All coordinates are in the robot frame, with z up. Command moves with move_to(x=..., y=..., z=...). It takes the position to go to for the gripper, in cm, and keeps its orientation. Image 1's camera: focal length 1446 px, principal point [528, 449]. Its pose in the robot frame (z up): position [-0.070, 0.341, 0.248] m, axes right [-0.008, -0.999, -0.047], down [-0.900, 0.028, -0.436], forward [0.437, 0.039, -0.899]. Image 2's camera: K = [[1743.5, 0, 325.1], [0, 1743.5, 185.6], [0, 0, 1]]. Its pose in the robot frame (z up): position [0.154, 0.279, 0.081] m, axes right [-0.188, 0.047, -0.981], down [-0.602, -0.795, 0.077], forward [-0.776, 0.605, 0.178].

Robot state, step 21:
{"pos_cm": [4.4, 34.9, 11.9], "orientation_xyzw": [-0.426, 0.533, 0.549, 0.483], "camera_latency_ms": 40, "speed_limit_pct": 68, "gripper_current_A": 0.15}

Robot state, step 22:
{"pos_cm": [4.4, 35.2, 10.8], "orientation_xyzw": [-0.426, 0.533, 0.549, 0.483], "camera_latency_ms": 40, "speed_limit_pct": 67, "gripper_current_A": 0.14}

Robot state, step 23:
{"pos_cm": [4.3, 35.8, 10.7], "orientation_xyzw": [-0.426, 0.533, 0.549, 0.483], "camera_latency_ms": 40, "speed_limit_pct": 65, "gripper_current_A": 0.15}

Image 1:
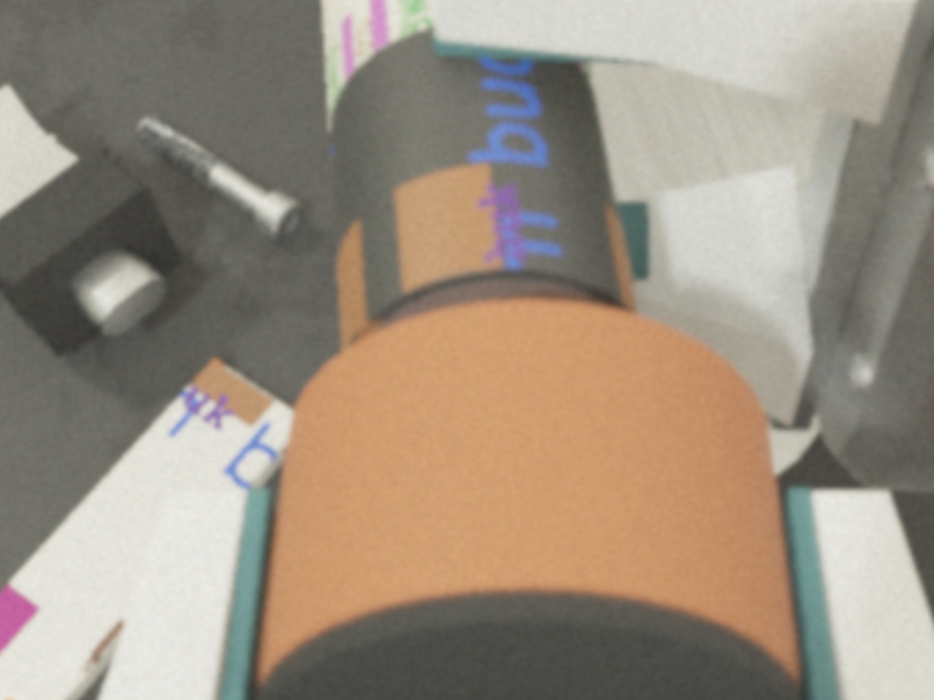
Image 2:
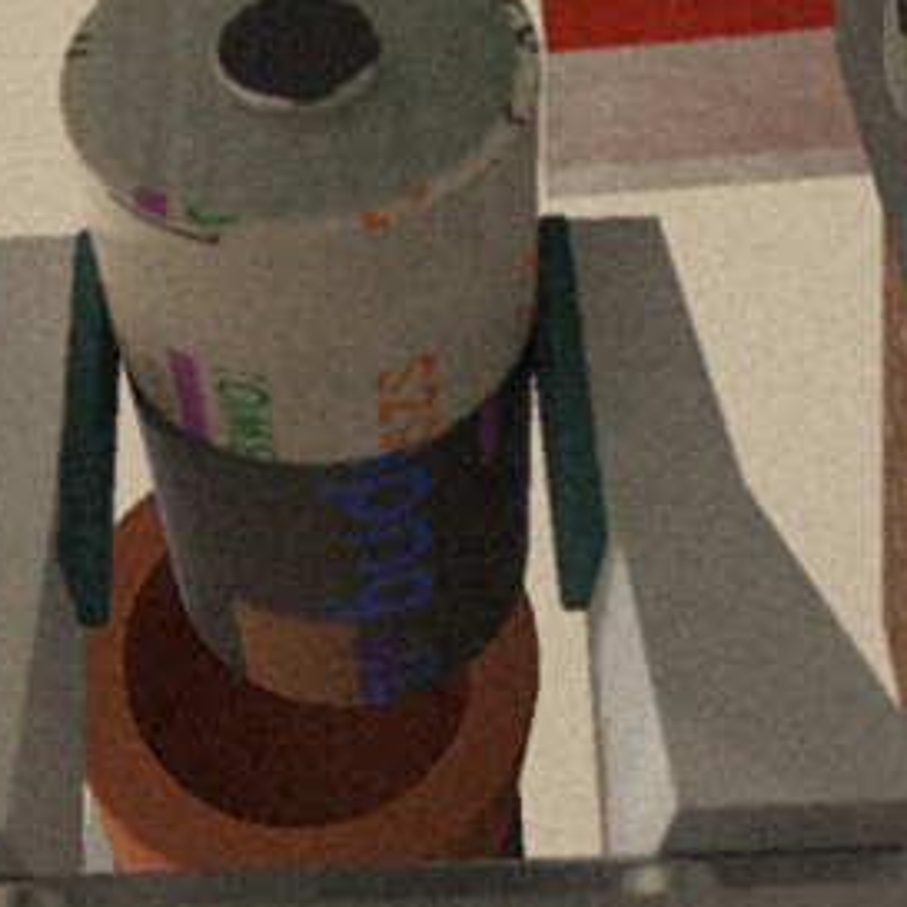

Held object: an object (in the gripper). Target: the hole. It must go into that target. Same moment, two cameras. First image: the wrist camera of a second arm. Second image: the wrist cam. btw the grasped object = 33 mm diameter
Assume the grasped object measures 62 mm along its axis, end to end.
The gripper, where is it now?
[4.3, 35.8, 10.7]

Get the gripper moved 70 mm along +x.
move_to(x=11.3, y=35.8, z=10.7)

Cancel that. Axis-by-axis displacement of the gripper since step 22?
[-0.1, 0.6, -0.1]

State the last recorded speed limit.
65%
